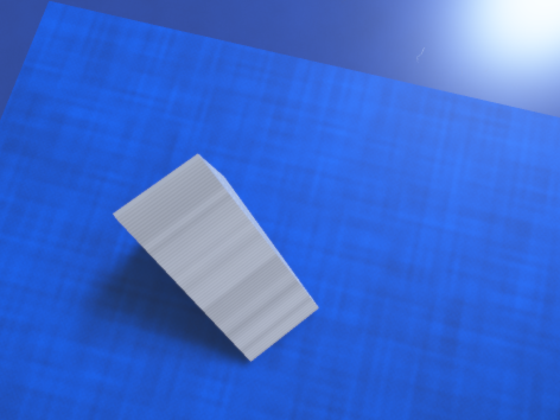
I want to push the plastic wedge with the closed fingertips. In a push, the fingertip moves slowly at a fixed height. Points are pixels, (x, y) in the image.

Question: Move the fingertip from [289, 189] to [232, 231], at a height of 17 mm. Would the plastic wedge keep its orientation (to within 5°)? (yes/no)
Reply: yes
